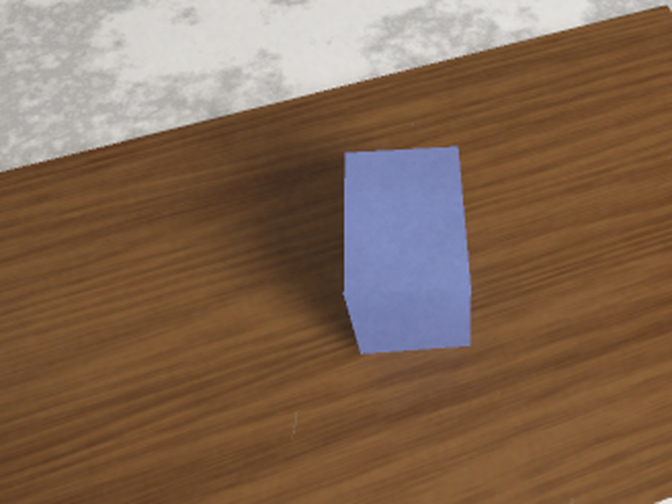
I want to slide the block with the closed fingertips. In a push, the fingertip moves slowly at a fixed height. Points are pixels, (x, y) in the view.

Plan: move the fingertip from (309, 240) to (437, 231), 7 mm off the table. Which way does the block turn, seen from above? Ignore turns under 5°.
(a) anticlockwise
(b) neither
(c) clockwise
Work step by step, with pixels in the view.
In the view, it goes mostly right.
The center of mass is at (408, 251). Projected to the push's height, it's at (411, 273).
The push's line passes above the center of mass.
Pushing right, above the center of mass, turns it clockwise.
Answer: c
